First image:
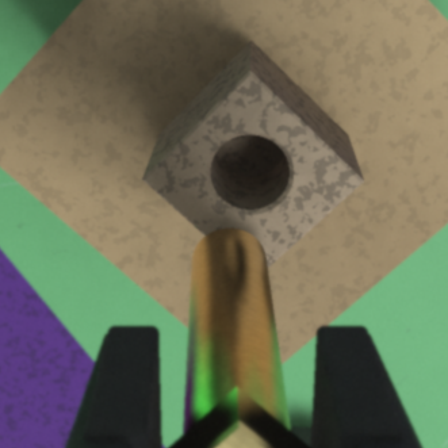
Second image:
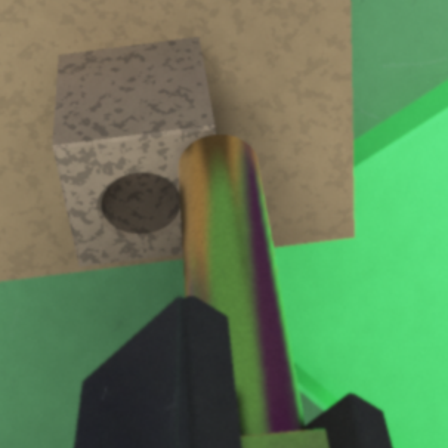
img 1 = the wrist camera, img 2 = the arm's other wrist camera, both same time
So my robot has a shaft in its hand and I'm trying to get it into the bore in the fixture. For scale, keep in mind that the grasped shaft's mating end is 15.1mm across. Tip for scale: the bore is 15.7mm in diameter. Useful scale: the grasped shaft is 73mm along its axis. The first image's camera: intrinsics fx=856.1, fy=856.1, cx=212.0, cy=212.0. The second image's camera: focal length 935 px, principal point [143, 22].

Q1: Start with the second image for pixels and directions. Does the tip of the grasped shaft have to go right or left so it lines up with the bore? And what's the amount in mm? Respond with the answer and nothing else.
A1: Left, 15.4 mm
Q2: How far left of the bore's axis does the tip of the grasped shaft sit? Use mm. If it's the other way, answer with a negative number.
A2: -15.4
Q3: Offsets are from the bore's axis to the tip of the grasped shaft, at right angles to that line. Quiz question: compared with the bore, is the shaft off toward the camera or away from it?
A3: Toward it
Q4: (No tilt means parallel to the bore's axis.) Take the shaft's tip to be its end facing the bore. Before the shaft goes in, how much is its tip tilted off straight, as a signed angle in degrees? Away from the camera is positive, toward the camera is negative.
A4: +2°
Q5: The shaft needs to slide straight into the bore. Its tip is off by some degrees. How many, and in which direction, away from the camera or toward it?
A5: 2 degrees, away from the camera.
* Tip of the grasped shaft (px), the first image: [229, 262]
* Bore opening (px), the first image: [249, 174]
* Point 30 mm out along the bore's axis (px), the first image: [248, 234]
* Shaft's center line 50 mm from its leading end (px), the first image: [235, 405]
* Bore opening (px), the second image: [141, 206]
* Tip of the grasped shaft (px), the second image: [218, 167]
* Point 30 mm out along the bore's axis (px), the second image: [148, 327]
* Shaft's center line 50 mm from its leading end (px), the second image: [243, 387]
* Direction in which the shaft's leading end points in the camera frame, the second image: [0.00, -0.48, 0.88]
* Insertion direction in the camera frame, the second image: [-0.04, -0.50, 0.86]
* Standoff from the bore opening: 2.7 mm
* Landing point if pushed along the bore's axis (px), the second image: [216, 158]
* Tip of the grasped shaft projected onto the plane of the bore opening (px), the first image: [229, 257]
